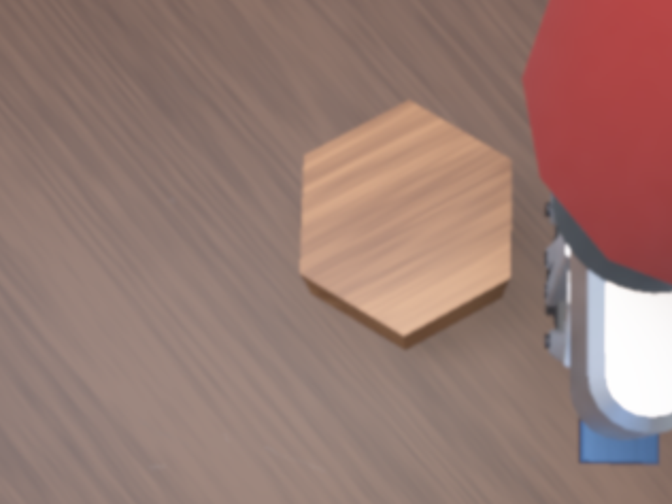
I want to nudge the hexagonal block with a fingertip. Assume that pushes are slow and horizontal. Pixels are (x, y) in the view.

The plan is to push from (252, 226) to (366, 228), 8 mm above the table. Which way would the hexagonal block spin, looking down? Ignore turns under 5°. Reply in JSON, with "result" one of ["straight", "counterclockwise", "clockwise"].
{"result": "straight"}
